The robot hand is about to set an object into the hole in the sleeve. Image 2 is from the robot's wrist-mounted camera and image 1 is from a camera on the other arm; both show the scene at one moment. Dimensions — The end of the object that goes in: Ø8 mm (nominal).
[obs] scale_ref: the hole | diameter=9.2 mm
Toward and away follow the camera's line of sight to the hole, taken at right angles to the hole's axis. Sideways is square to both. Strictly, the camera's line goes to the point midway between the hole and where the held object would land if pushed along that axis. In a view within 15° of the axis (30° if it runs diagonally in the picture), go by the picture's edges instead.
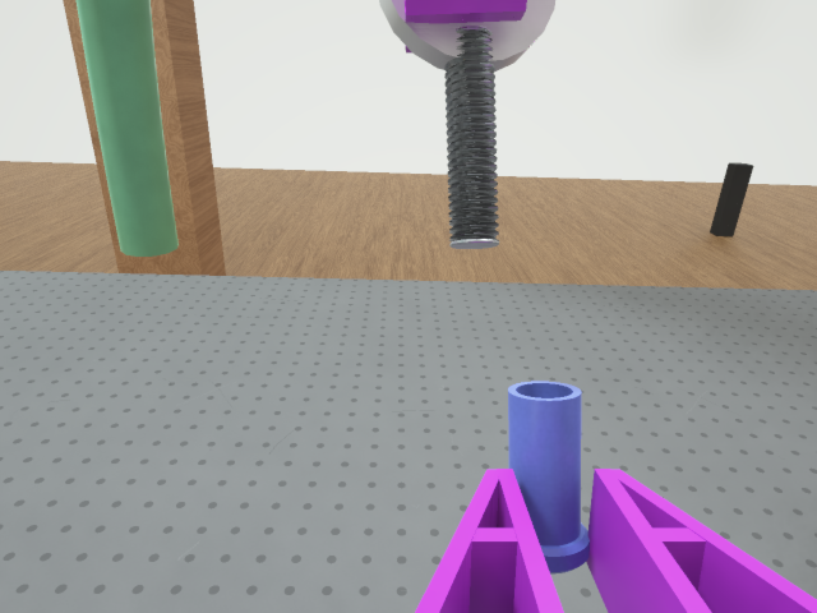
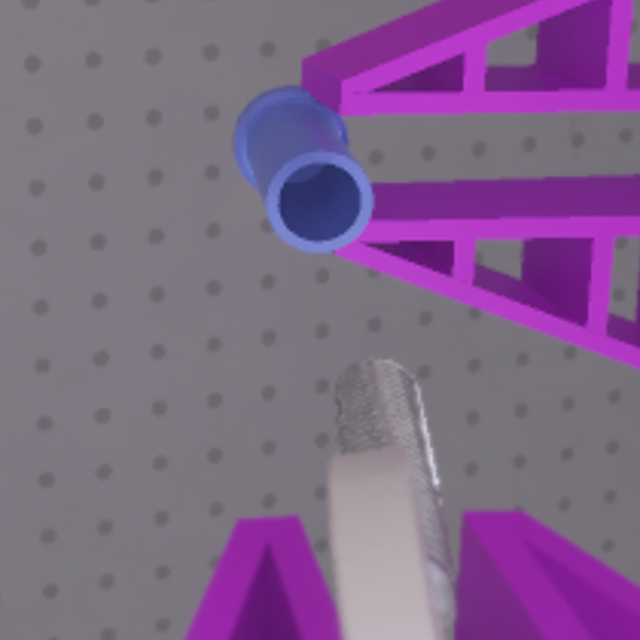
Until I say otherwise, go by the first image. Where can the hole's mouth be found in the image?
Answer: (544, 390)
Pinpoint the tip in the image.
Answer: (474, 246)
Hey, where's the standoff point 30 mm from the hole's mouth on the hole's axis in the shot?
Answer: (543, 205)
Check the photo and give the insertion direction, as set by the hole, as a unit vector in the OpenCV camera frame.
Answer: [0.03, 0.99, 0.12]
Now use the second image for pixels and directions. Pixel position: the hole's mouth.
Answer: (319, 202)
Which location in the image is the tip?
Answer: (376, 394)
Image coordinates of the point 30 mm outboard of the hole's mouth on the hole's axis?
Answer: (370, 305)
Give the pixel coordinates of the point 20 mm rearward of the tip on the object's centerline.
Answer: (389, 504)
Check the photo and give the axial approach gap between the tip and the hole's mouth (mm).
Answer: 24.0
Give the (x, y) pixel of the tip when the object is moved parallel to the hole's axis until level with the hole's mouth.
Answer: (335, 299)
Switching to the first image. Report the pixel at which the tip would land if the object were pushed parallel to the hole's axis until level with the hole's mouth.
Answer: (477, 396)
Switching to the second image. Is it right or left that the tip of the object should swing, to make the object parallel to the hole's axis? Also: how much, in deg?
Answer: 7.0° left
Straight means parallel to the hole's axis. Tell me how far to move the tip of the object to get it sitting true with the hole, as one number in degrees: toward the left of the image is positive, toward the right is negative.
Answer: 7.0°
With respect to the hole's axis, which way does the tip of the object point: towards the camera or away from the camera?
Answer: away
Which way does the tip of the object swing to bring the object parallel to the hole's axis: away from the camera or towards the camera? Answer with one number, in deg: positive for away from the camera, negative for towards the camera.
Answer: -3.9
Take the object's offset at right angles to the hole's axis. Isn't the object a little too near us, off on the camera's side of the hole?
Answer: No
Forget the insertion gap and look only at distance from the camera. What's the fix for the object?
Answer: Move it toward the camera.
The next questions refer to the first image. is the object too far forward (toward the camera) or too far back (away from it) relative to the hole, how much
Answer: too far forward, 4.2 mm
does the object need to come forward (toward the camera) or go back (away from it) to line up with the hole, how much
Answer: back, 4.2 mm
